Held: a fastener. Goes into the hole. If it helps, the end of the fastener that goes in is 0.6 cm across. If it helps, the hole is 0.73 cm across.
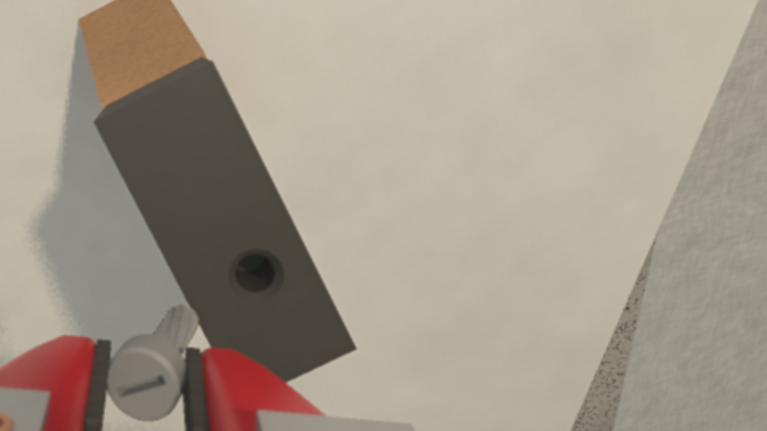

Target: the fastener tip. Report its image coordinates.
(182, 319)

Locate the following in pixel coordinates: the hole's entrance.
(256, 275)

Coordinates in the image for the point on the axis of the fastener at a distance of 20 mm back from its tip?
(149, 373)

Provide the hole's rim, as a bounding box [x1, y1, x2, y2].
[235, 256, 276, 295]

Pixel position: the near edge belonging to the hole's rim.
(251, 256)

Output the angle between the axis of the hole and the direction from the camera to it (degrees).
20°

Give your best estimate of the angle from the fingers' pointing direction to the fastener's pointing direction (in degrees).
17°

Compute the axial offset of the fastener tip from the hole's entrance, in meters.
0.0031 m

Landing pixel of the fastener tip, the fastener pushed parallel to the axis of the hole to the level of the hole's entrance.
(182, 313)

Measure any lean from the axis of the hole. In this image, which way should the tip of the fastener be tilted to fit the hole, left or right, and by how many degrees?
Left, 17 degrees

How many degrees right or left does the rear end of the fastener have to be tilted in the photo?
17° right.

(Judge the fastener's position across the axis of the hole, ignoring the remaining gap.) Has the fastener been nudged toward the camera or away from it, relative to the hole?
Away from it

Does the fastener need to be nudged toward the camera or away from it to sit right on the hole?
Toward it
